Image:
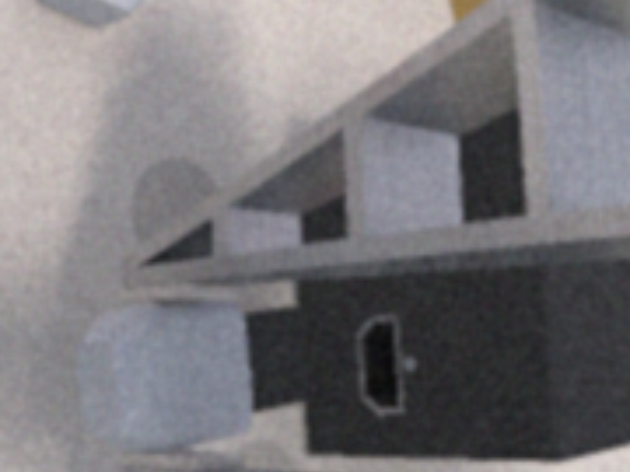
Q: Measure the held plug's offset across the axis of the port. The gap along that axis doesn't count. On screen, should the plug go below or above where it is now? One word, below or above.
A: below

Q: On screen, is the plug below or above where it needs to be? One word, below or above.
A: above

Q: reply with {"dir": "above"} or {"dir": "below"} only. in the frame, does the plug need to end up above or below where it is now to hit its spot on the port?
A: {"dir": "below"}

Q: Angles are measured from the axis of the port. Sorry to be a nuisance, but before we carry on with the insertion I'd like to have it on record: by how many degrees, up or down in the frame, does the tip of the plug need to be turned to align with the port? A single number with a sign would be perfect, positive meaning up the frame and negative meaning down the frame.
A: -4°

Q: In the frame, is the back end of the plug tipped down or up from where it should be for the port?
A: down

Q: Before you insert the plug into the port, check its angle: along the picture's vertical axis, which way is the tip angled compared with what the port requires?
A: Up

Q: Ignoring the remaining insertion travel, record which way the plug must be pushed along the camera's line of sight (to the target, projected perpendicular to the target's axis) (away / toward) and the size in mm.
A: Away, 4.5 mm
